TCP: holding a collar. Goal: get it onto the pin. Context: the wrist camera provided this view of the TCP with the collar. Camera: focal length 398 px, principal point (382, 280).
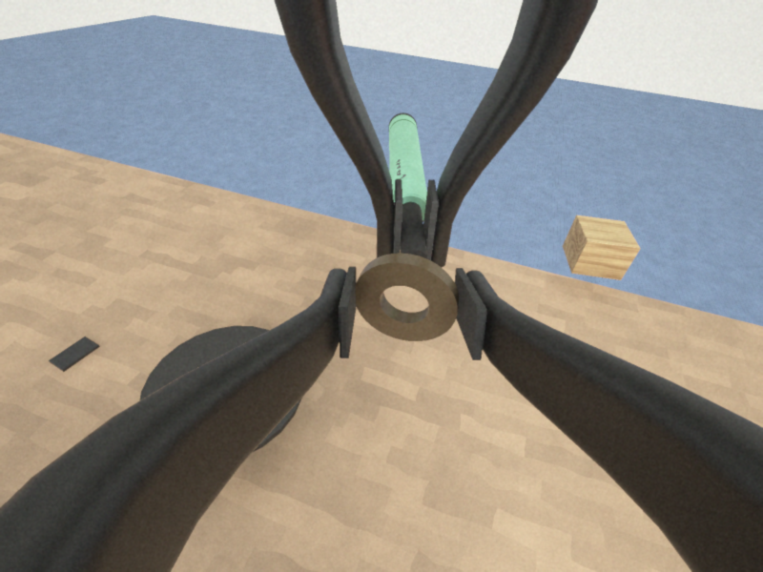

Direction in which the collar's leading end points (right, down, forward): [0.25, -0.63, 0.74]
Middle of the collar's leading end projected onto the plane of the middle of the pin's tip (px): (405, 260)
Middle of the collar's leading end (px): (407, 294)
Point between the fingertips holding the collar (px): (405, 287)
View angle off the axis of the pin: 39°
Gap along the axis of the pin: 14.0 mm
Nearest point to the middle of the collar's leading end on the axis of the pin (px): (417, 294)

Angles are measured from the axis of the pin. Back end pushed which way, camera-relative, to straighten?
Away from the camera.

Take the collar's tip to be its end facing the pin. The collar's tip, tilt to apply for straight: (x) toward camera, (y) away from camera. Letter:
x
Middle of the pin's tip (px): (414, 260)

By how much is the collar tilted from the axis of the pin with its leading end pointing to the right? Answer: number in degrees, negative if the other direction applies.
+14

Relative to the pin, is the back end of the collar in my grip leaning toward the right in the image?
No
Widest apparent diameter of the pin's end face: 27 px
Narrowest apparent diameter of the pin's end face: 21 px
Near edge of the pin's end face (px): (413, 250)
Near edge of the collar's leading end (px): (404, 252)
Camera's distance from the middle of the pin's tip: 11.4 cm
